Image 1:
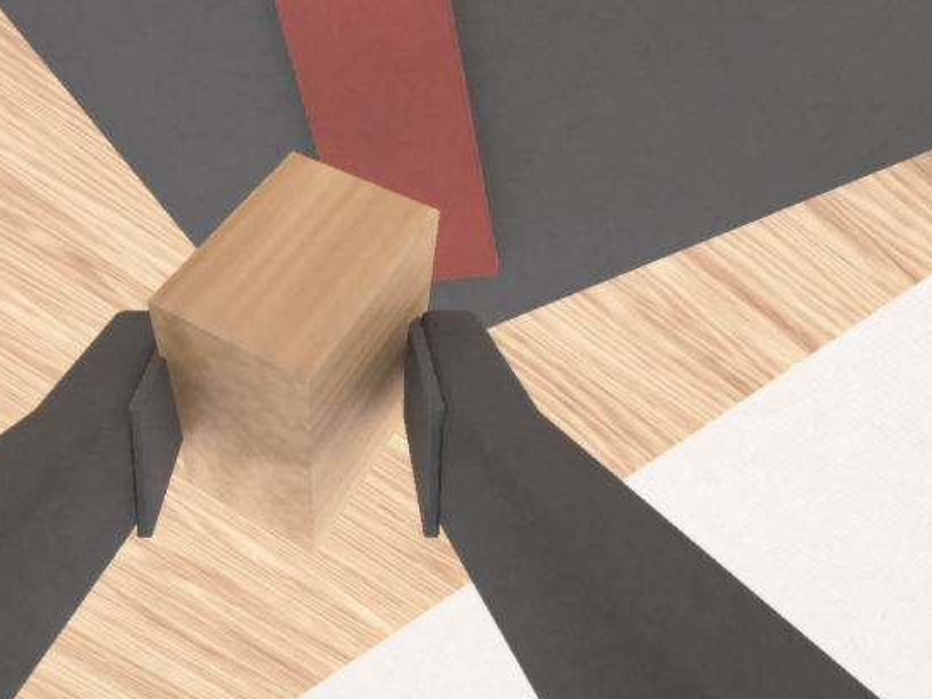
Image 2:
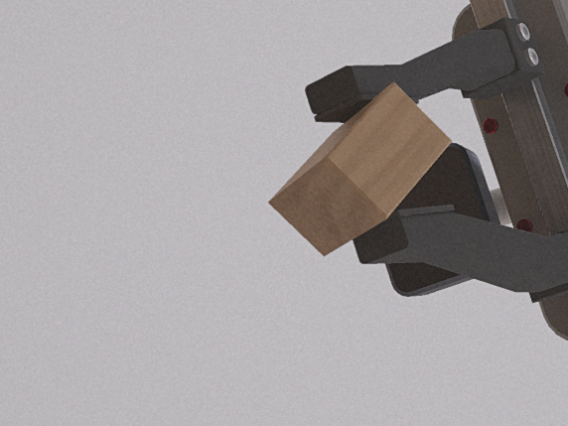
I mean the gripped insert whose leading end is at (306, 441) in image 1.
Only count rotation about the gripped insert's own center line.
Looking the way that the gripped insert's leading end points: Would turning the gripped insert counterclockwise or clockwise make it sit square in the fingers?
Counterclockwise
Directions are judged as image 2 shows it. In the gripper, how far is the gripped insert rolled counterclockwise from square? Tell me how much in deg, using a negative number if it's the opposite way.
31.4
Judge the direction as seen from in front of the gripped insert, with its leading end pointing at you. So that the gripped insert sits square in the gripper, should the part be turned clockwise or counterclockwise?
Clockwise
